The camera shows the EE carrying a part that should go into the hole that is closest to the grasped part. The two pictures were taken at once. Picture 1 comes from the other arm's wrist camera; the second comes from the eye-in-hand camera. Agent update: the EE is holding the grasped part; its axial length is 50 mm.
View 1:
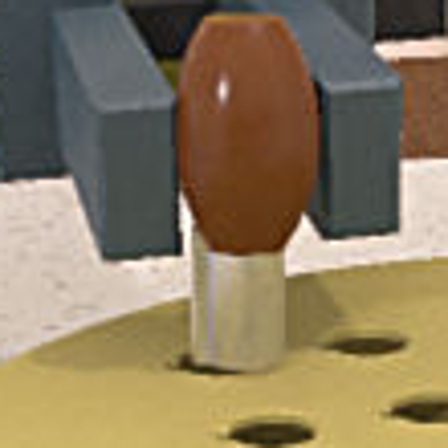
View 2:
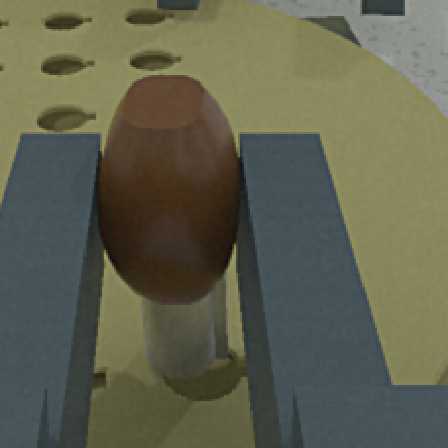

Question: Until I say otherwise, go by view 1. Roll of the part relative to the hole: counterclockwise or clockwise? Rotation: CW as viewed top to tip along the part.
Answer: clockwise
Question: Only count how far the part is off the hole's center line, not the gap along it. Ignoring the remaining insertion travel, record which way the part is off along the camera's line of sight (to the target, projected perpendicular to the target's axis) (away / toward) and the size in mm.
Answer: Toward, 2.6 mm
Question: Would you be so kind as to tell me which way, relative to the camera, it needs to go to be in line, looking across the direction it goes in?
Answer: Away from the camera
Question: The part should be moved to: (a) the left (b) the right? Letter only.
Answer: a
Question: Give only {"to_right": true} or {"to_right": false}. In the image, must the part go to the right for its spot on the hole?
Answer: {"to_right": false}
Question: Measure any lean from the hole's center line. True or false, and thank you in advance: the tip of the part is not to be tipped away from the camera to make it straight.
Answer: False
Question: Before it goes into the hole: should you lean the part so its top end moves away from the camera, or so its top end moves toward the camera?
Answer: toward
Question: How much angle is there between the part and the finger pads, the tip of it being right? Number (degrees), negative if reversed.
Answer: -3
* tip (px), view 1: [245, 360]
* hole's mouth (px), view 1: [219, 359]
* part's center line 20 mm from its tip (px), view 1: [245, 227]
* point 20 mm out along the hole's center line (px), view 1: [214, 231]
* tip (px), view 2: [181, 351]
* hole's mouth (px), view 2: [202, 369]
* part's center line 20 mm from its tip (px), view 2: [174, 260]
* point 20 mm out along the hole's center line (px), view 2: [202, 268]
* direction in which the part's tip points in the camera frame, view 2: [0.05, 0.87, 0.48]
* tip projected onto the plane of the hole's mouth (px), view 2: [181, 354]
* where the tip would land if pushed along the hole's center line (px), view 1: [245, 365]
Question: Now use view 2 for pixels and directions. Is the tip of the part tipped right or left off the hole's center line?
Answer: right
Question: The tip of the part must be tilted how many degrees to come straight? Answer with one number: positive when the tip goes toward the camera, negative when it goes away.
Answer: +6°
